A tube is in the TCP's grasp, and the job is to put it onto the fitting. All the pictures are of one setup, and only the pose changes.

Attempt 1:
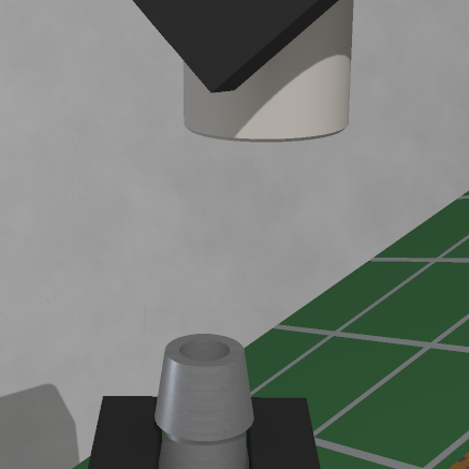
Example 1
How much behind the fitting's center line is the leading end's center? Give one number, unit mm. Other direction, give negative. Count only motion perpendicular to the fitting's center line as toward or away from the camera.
-7.1
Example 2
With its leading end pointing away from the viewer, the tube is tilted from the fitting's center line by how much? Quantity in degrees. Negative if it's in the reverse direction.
-2

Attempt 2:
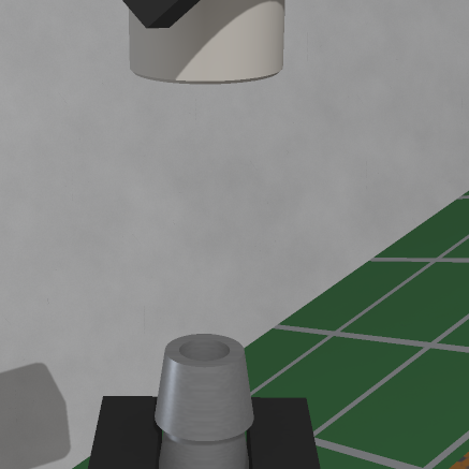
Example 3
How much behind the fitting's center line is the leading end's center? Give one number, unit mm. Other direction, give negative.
0.0
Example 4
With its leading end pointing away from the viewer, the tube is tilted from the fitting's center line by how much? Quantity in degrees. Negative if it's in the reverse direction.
0

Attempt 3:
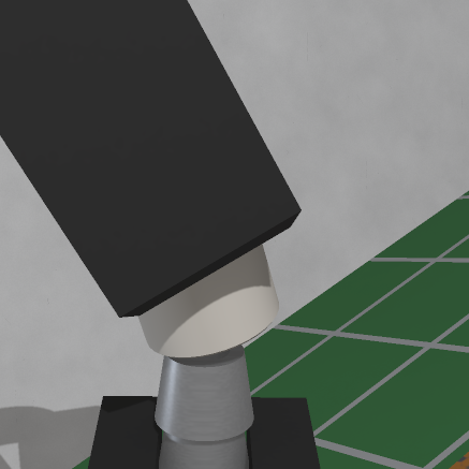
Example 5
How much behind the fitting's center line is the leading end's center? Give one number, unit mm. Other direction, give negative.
1.4
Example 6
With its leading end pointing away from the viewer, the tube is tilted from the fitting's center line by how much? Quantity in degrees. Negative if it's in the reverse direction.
4

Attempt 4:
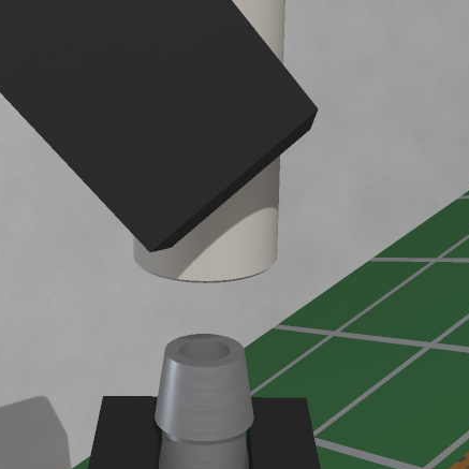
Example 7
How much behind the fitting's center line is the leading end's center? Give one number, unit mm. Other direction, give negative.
0.0
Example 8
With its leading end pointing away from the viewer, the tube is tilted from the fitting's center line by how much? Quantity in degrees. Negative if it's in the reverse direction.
0

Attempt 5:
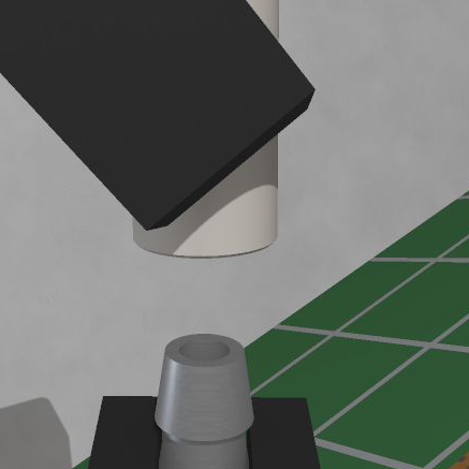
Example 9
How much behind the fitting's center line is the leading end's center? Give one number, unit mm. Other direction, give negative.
0.0
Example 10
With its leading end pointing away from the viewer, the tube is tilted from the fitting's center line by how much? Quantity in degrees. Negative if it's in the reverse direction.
-4

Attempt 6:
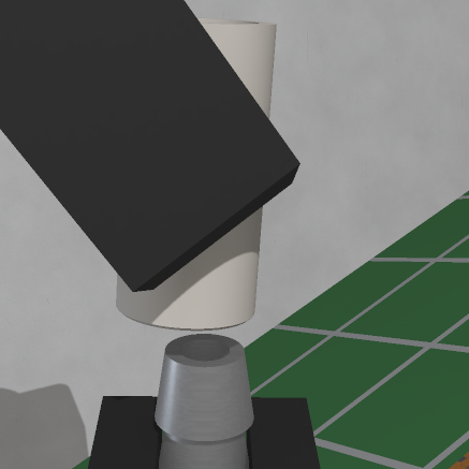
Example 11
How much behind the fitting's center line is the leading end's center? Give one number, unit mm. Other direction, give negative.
0.9
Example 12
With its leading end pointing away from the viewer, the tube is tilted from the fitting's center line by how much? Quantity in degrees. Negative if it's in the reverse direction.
-6

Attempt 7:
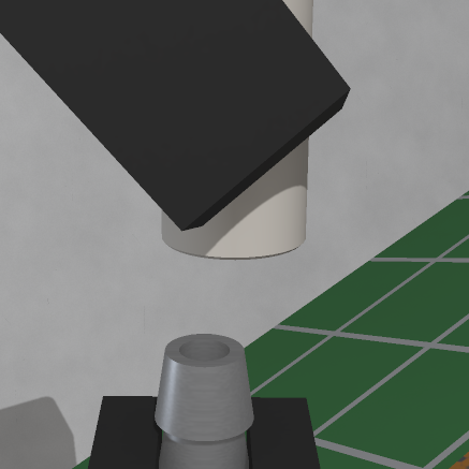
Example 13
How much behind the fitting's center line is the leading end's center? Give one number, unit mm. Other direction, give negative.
0.6
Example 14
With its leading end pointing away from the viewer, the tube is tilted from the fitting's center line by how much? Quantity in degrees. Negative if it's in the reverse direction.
-3

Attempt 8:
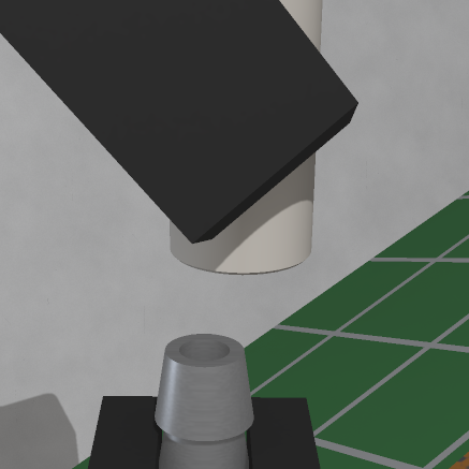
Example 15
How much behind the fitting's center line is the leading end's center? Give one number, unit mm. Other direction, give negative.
1.8
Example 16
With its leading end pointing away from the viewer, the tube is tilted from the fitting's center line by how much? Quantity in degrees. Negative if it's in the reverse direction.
0
